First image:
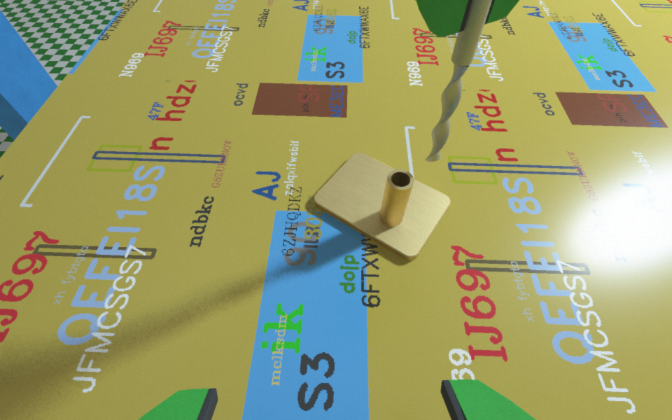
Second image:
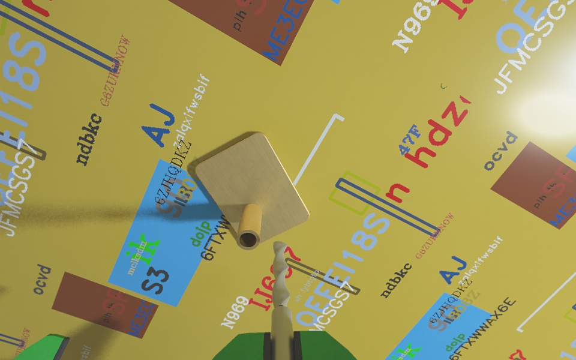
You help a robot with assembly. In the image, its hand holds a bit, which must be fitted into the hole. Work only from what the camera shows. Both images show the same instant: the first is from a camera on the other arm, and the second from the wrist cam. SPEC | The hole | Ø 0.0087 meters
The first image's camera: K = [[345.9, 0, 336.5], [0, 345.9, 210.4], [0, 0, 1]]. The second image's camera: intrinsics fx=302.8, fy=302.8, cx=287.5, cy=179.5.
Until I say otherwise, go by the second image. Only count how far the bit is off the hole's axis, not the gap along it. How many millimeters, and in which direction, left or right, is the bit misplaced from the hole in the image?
16.3 mm, right
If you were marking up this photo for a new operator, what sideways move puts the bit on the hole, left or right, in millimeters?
Left, 16.3 mm
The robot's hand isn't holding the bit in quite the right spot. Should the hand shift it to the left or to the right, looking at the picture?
It should shift it to the left.
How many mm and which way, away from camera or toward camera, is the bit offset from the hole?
1.5 mm toward the camera.
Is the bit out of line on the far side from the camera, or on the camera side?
On the camera side, 1.5 mm.
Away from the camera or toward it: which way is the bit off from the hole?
toward
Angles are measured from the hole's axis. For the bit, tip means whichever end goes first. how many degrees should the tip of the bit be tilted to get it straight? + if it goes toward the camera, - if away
+2°
